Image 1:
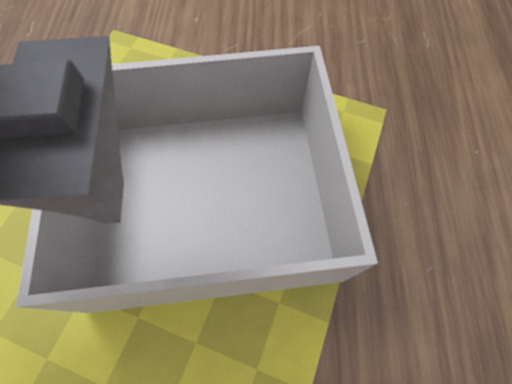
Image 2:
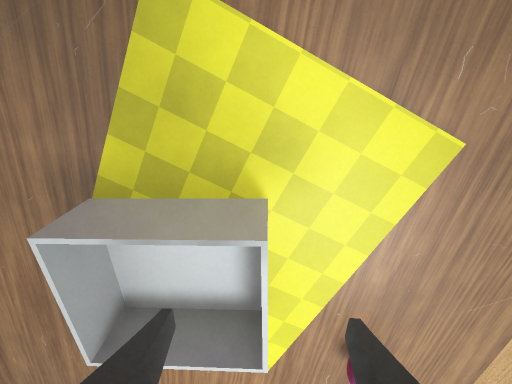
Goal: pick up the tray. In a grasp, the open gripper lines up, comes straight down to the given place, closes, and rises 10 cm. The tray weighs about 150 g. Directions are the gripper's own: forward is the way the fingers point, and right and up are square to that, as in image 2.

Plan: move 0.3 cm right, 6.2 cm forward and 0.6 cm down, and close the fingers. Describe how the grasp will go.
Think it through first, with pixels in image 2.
Open fingertips: (208, 251) and (325, 256)
Their height above the table: 2.7 cm
Way in: clear.
The fingers overlap it by 3.1 cm from their tips.
Width at the pads: 0.4 cm
Once gripped, the pads press on it head-on.
Weight: about 150 g
Center of mass: (179, 276), 7.7 cm horizontally from the middle of where it's gripped
The pads can hold that.
Answer: It's held firmly, and lifts cleanly.
